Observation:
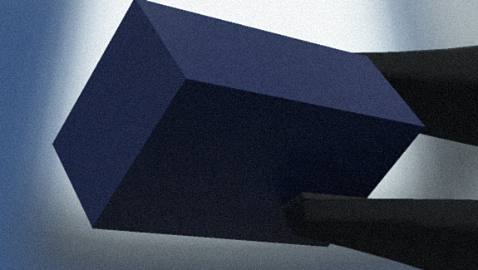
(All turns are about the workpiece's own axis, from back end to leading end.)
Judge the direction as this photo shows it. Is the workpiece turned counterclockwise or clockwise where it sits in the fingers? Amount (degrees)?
counterclockwise, 20 degrees
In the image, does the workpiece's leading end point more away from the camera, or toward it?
toward
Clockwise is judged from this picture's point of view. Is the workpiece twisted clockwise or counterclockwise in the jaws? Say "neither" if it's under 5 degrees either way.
counterclockwise
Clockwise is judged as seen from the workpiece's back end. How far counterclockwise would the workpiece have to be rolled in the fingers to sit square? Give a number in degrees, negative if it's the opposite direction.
20
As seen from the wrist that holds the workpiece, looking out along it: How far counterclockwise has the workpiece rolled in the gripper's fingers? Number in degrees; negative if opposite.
-20
